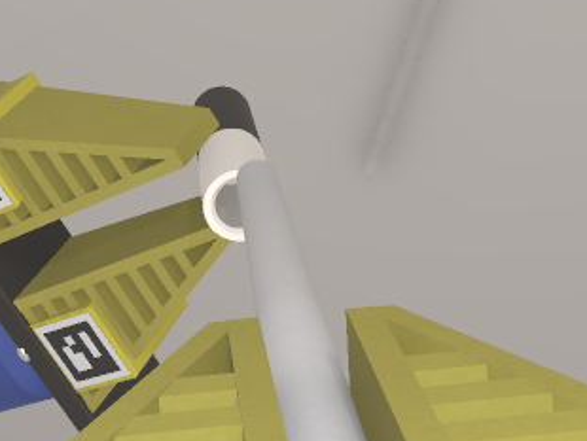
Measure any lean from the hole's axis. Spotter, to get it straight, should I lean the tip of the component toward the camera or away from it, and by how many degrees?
Toward the camera, 7.6°
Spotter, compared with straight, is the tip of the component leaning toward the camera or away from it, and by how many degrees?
Away from the camera, 7.6°
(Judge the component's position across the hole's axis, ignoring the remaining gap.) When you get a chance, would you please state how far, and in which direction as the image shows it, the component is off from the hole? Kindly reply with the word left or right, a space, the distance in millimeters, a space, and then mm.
right 3.4 mm
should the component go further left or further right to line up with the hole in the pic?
further left
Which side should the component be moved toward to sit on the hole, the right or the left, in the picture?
left
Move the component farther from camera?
Yes
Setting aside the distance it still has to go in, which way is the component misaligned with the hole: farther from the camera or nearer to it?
Nearer
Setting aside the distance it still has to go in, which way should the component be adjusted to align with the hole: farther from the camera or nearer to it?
Farther
